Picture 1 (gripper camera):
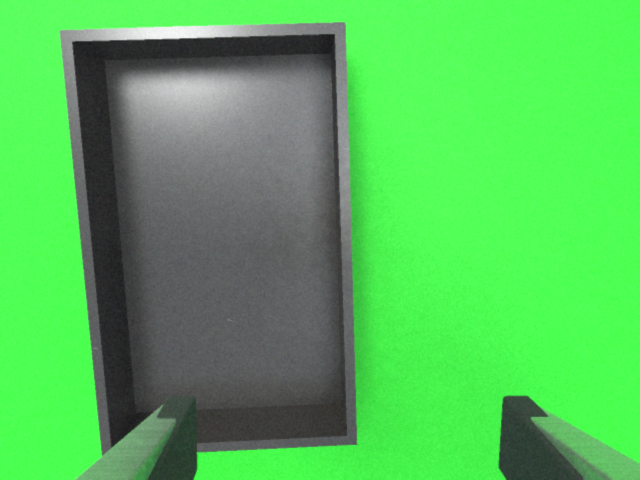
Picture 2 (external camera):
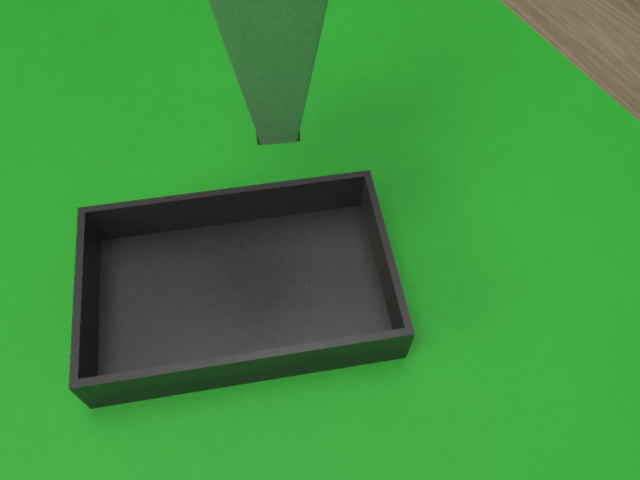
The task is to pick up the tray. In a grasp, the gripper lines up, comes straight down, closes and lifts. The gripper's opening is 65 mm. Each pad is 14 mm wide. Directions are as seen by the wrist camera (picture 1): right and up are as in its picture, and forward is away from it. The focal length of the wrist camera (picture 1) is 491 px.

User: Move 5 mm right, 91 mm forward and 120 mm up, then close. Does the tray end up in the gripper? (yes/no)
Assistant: no

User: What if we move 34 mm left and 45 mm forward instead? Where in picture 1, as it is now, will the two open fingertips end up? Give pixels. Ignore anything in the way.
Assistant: [124, 375] and [337, 374]

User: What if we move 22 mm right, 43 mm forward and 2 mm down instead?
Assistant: [307, 383] and [521, 383]

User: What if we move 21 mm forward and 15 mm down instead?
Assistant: [217, 461] and [469, 460]

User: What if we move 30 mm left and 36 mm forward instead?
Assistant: [123, 384] and [350, 383]

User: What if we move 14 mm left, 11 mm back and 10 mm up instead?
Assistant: [108, 401] and [447, 400]

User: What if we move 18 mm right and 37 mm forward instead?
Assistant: [290, 382] and [513, 382]

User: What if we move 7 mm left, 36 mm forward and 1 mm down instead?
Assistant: [205, 386] and [431, 386]

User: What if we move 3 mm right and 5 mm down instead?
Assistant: [210, 457] and [512, 455]
